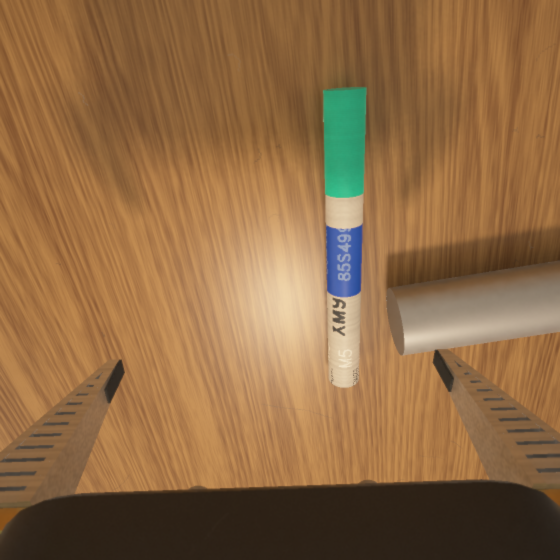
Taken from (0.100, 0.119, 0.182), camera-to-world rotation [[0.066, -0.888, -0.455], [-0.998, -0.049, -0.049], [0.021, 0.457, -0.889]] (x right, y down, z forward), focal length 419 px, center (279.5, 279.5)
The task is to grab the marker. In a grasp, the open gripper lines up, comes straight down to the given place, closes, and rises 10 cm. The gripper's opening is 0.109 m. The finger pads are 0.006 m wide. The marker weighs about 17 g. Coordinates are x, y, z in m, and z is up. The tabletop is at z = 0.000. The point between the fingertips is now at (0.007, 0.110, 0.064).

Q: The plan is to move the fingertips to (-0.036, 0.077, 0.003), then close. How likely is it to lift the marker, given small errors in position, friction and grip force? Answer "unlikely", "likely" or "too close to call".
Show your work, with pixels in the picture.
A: Open fingertips: (232, 359) and (436, 352)
Their height above the table: 0.003 m
Way in: clear.
The fingers overlap it by 0.013 m from their tips.
Width at the pads: 0.015 m
Once gripped, the pads press on it head-on.
Weight: about 17 g
Center of mass: (344, 256), 0.060 m horizontally from the middle of where it's gripped
The pads can hold that.
Answer: likely
